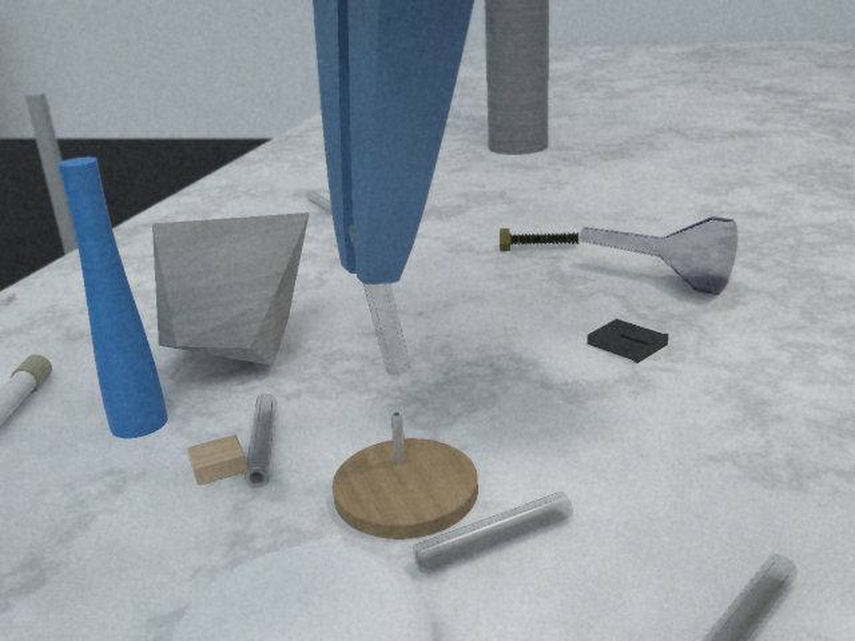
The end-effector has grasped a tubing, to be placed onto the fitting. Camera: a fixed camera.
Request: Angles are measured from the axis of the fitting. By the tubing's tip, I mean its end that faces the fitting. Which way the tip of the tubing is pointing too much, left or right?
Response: It points too much to the right.
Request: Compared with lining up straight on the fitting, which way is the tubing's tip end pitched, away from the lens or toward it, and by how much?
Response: Away from the lens, 4°
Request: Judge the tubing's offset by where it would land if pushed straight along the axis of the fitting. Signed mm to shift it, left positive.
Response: 1.9 mm
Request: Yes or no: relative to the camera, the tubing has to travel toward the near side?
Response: Yes
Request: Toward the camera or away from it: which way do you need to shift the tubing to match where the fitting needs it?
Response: Toward
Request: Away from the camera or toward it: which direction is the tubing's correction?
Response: Toward the camera.
